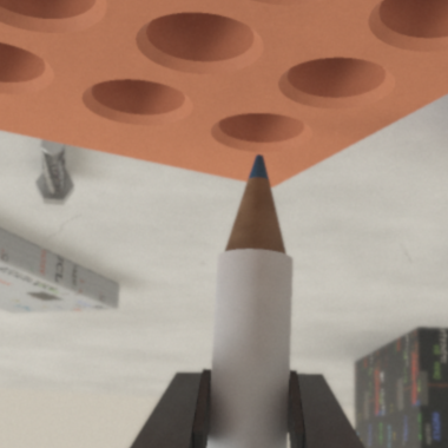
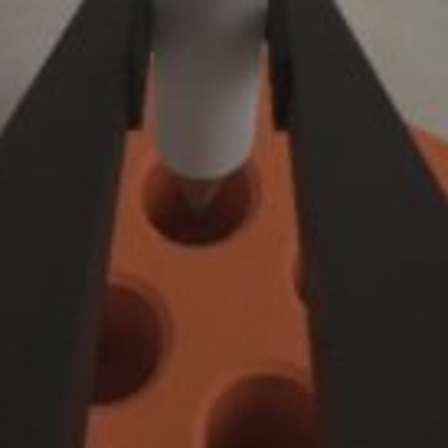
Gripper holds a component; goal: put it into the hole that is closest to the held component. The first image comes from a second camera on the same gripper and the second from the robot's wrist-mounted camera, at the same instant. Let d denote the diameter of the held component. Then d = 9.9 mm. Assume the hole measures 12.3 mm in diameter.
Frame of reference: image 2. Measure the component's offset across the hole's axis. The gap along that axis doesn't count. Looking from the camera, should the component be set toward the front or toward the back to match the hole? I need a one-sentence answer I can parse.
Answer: It should be set toward the back.
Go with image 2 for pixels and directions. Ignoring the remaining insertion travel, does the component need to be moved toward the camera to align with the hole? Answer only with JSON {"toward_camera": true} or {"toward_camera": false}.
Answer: {"toward_camera": false}
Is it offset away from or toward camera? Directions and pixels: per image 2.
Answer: Toward
